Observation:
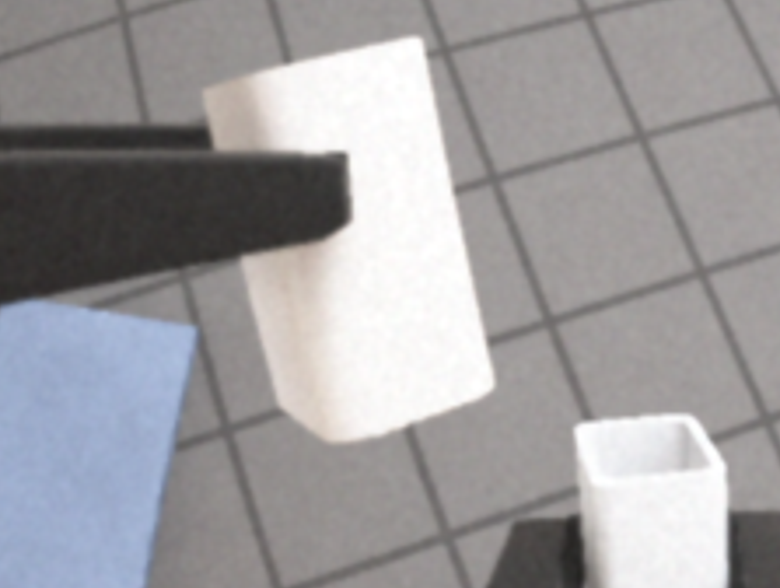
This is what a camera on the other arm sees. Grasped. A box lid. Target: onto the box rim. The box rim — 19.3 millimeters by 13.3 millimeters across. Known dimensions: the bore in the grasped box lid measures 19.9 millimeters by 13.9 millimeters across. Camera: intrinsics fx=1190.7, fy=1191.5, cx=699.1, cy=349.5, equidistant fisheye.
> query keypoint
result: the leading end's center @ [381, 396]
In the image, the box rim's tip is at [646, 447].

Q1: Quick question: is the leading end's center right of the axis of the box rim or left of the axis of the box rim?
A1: Left
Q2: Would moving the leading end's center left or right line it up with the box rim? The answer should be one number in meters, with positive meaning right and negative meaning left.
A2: 0.027
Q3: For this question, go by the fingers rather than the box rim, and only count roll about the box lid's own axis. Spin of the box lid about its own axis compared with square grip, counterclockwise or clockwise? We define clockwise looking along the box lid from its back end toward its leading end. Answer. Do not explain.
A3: Counterclockwise
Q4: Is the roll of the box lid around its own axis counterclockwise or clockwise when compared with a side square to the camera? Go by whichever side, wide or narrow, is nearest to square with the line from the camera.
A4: Counterclockwise
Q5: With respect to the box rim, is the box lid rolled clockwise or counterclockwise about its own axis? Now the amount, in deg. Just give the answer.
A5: Counterclockwise, 23°
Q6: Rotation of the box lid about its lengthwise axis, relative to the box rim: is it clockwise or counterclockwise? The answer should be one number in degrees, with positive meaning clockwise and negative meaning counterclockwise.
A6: -23
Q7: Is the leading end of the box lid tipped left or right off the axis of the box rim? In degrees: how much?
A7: Right, 8°
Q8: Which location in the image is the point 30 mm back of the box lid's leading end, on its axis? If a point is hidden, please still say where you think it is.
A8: [313, 104]
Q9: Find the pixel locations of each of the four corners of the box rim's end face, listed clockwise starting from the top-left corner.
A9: [574, 424], [691, 414], [728, 473], [594, 486]
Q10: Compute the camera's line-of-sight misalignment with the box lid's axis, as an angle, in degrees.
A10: 75°
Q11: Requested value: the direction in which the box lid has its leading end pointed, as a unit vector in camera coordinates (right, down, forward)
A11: [0.17, 0.94, 0.28]
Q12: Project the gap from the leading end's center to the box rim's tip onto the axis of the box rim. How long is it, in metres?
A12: 0.008 m
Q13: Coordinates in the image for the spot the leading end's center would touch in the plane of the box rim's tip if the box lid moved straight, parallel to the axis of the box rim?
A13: [389, 470]
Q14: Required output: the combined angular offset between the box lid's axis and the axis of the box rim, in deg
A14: 8°
